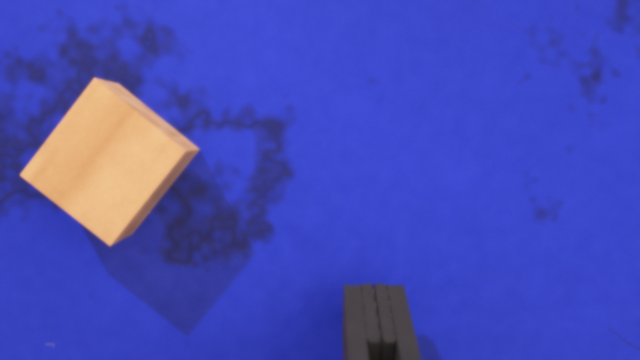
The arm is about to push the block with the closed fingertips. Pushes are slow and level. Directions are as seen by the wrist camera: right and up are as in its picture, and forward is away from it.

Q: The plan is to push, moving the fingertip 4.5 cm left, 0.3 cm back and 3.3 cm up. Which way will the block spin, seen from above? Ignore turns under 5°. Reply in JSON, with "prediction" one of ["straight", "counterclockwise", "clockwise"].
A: {"prediction": "counterclockwise"}

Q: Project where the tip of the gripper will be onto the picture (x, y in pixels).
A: [133, 139]

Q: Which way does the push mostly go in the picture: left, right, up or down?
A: left

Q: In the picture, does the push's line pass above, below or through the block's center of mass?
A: Above it
